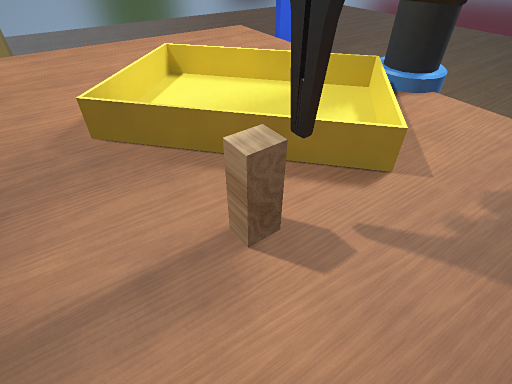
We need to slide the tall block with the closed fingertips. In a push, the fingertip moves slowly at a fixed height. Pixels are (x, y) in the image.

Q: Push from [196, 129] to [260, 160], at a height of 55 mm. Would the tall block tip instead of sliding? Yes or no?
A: Yes
